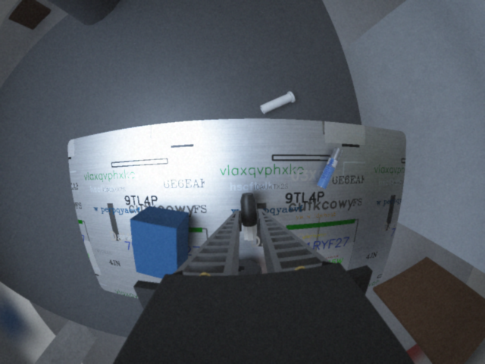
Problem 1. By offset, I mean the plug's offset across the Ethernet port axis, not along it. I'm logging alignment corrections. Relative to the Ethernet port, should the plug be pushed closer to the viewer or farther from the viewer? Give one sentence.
It should be pushed closer to the viewer.
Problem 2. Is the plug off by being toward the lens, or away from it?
Away from the lens, 4 mm.
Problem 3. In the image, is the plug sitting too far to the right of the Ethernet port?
Yes
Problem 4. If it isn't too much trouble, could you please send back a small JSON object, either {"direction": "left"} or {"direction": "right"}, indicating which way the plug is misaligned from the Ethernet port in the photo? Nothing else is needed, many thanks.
{"direction": "right"}
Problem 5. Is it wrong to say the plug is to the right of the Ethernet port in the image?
No
